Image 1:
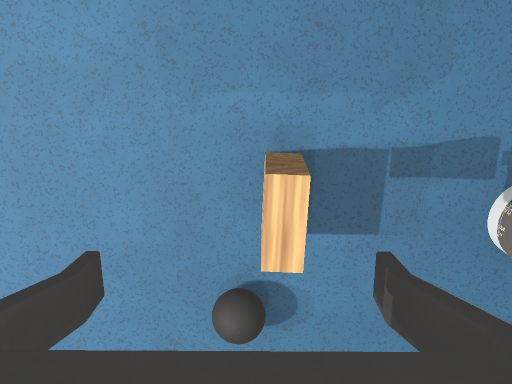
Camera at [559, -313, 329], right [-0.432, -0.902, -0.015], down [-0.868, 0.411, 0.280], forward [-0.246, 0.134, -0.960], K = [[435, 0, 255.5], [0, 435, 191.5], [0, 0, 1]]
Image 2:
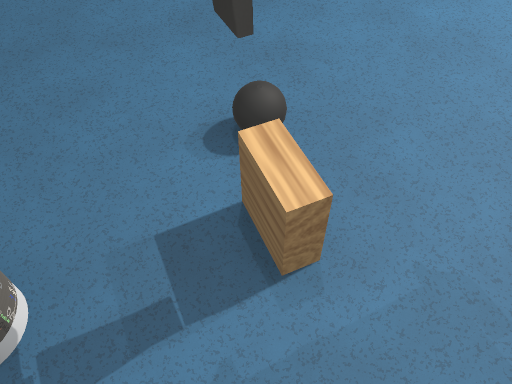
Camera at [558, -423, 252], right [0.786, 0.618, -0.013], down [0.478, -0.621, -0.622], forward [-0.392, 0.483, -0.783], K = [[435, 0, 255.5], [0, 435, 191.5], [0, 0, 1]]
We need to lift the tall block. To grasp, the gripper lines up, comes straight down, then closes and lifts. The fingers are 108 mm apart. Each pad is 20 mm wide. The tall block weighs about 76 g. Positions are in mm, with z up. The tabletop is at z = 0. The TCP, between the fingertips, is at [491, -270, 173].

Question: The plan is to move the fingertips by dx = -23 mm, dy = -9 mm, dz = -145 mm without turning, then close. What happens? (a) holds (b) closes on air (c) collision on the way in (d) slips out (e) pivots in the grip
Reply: a

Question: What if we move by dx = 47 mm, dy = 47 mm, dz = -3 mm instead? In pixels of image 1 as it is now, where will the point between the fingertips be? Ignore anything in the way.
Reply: [79, 218]

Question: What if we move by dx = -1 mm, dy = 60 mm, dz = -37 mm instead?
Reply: [134, 287]

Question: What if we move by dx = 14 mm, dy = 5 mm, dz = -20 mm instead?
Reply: [216, 230]

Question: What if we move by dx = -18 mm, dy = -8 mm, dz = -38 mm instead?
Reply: [273, 261]

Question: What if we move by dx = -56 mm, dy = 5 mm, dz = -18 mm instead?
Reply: [283, 359]

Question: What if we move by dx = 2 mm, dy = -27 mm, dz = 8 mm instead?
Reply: [300, 252]

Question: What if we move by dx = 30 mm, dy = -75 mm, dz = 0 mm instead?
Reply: [389, 125]
